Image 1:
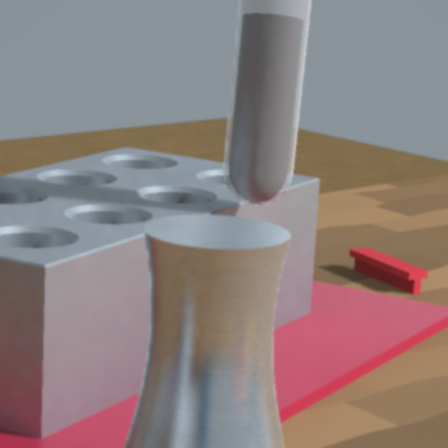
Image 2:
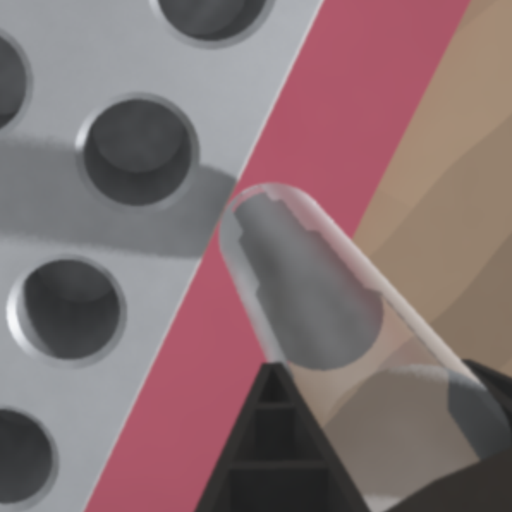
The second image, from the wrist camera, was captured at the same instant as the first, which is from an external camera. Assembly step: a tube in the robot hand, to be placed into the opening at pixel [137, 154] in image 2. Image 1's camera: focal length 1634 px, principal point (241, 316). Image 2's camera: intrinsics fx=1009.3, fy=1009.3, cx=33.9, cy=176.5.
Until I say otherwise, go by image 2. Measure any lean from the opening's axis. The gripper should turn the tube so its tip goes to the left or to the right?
So the tip goes to the right.
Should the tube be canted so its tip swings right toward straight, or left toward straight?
Right
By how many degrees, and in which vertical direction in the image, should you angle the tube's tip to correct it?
2° down
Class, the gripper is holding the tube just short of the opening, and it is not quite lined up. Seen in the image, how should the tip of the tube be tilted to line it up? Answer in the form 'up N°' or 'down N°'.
down 2°
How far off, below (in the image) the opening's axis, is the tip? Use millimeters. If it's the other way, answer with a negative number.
16.9
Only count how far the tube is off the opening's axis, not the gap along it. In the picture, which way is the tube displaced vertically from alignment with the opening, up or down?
Down
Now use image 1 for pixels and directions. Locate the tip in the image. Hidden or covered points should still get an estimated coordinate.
(254, 203)
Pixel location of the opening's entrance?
(175, 194)
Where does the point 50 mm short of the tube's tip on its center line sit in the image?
(267, 71)
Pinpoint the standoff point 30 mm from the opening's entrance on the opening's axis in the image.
(179, 117)
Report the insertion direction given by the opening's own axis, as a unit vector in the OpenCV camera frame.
[-0.06, 0.96, 0.28]
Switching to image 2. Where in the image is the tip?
(264, 223)
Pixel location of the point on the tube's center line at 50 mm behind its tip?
(303, 283)
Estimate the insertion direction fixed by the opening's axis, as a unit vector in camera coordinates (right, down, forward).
[0.10, -0.17, 0.98]
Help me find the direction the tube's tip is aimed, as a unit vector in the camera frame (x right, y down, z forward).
[0.06, -0.21, 0.98]
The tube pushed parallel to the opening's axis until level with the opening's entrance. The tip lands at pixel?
(263, 220)
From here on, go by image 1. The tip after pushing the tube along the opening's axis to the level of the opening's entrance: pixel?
(254, 210)
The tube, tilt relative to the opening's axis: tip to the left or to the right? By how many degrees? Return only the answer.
Left, 2°
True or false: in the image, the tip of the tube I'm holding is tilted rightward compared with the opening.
False
